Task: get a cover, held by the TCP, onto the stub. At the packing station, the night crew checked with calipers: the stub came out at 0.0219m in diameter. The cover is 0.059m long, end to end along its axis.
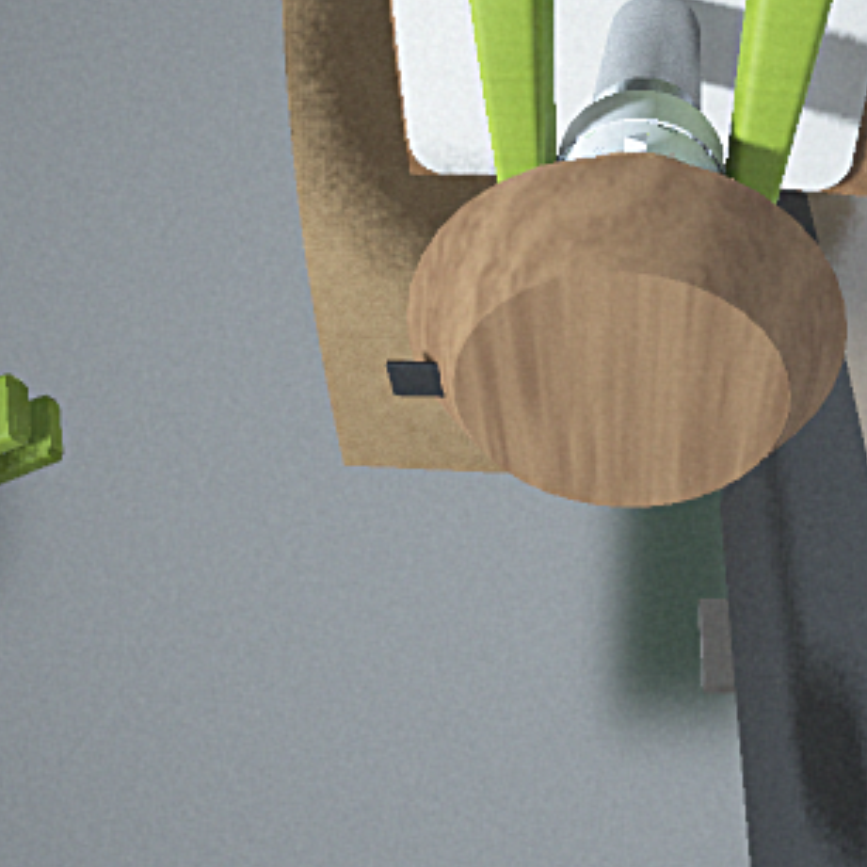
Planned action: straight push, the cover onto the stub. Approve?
Yes. It's lined up and straight, so push it straight on.
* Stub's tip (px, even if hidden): (644, 133)
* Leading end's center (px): (641, 163)
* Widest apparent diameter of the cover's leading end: 166 px
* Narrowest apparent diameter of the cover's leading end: 141 px
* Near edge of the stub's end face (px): (648, 91)
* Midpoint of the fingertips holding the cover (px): (637, 225)
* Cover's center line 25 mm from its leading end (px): (633, 244)
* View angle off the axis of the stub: 28°
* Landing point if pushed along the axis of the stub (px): (644, 134)
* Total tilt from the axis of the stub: 0°
